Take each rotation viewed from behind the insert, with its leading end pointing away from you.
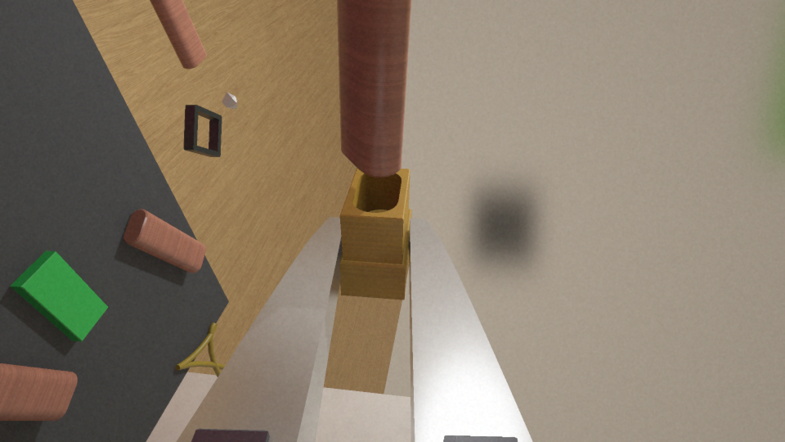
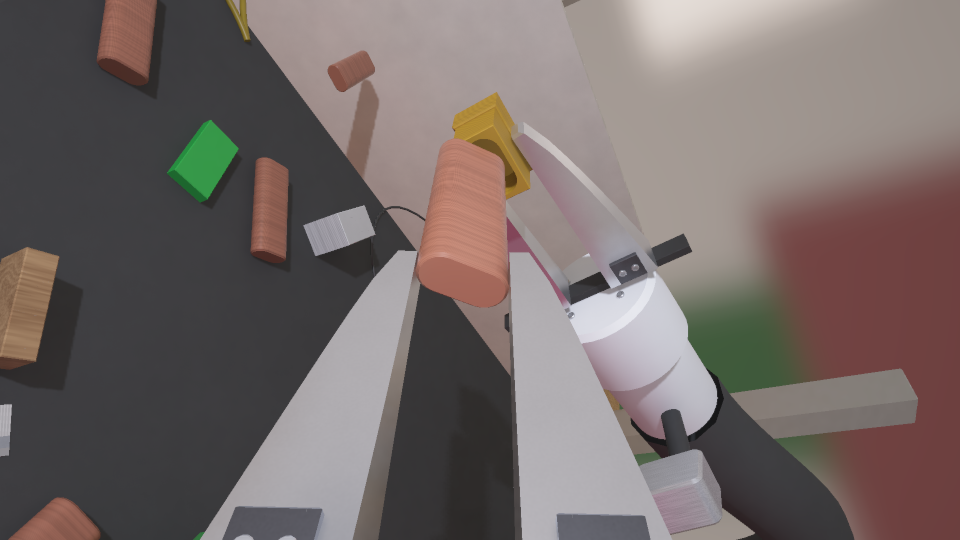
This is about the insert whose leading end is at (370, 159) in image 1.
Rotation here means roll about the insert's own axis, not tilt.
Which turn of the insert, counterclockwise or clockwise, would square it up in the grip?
counterclockwise
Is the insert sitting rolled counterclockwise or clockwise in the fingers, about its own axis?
clockwise
